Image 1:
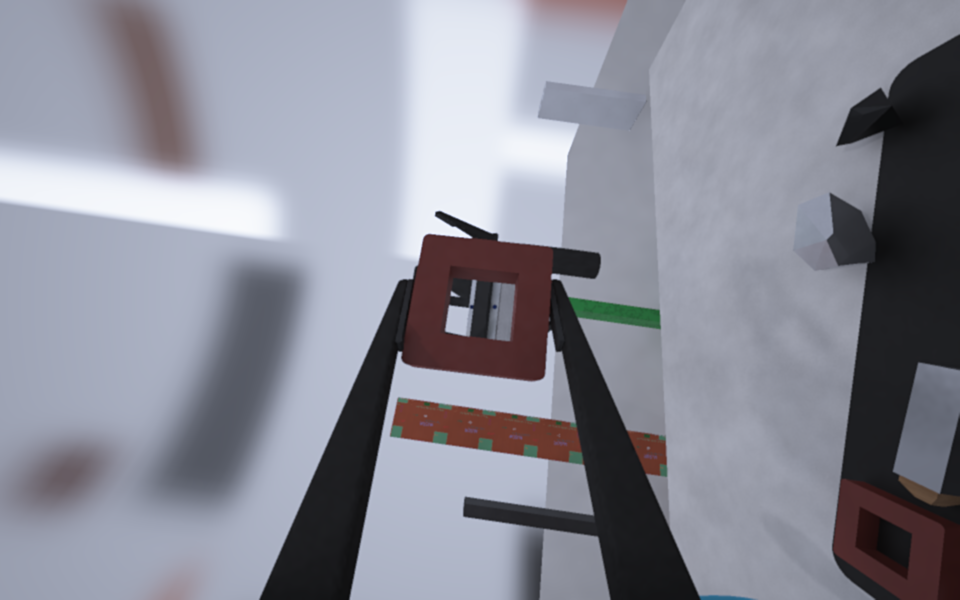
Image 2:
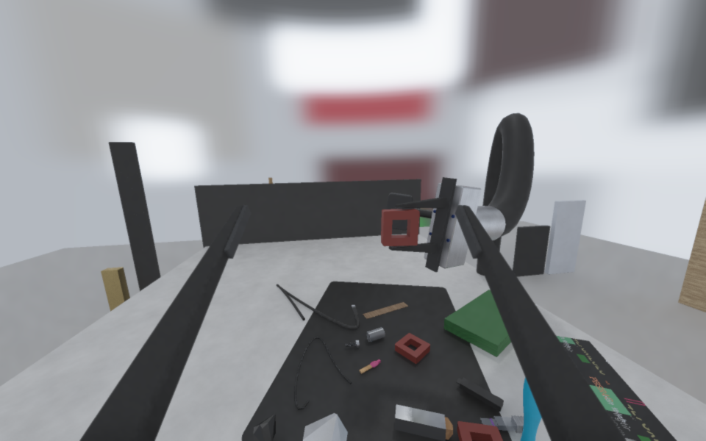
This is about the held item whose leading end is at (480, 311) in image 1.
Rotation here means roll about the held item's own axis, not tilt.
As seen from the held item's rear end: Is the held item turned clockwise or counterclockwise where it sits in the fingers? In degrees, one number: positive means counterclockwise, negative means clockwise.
-7
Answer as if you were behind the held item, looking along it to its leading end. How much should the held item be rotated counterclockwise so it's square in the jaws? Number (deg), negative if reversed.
7
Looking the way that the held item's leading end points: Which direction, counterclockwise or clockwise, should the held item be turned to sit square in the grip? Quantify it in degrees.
counterclockwise, 7°
